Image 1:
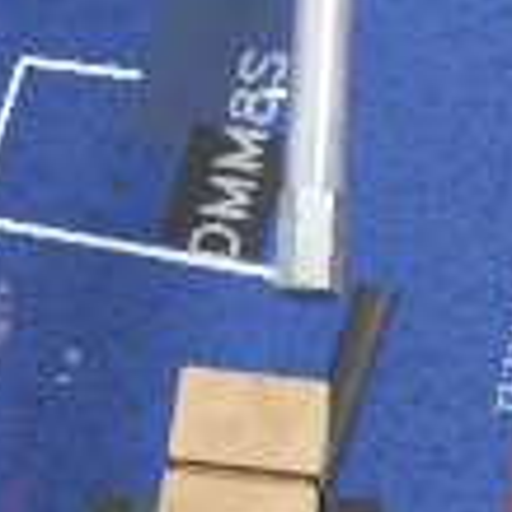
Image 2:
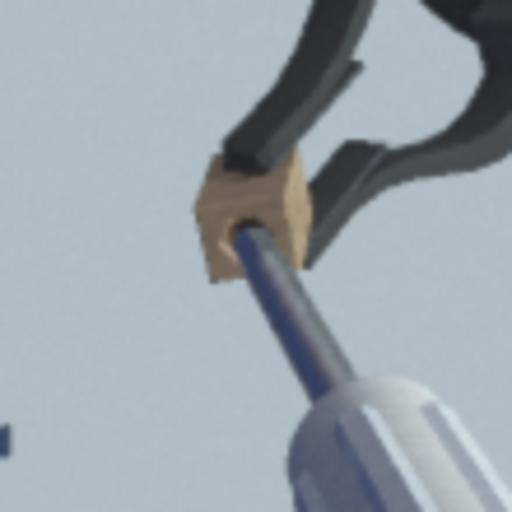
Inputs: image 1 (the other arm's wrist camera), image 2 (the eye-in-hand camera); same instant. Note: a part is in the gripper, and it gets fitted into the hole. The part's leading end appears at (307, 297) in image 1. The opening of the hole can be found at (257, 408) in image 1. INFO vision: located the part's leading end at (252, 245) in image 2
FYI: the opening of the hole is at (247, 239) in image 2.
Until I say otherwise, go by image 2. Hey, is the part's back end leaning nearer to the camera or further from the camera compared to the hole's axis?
Nearer
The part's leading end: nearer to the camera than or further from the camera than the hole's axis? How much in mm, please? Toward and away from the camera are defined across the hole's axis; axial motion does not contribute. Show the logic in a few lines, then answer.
Image 2: tip at (252, 245), hole at (247, 239)
Image 1: tip at (307, 297), hole at (257, 408)
Let g be the gap along the axis, d the offset away from image 2's camera, and s the offset to the right in image 2
s ≈ 1.0 mm
In image 2 it looks 0.6 mm out along the axis: 0.43 g + 0.9 d = 0.6
In image 1 it looks 11.0 mm out along the axis: 0.9 g - 0.22 d + 0.38 s = 11.0
Solving: g = 10.7 mm, d = -4.5 mm
Answer: Nearer, 4.5 mm
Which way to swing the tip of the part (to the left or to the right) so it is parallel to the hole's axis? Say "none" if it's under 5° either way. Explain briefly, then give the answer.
Tip at (252, 245)
50 mm back along its center line: (344, 407)
If it were straight, that would be at (204, 425)
The difference has a component of 130.7 px to the right
At about 8.53 px/mm, that's 130.7 / 8.53 = 15.3 mm
Its back end leans asin(15.3 / 50) = 18° that way, so its tip points to the left
Answer: Right
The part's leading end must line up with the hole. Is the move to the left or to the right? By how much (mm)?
Left, 1.0 mm
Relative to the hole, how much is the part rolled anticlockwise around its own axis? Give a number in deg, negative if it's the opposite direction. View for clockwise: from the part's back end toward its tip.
-24
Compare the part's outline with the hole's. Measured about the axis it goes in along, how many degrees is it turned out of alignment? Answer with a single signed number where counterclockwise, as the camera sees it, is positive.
-24 degrees
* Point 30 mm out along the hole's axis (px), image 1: (292, 149)
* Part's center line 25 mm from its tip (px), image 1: (322, 55)
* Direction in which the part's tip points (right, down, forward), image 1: [-0.09, 0.91, -0.40]
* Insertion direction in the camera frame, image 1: [-0.15, 0.73, -0.66]
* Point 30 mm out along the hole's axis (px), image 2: (221, 331)
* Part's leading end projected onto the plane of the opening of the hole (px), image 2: (260, 216)
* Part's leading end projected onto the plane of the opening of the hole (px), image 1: (296, 399)
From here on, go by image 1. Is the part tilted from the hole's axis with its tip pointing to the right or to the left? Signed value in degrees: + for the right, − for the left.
3
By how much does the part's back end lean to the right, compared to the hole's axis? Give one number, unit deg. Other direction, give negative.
-3
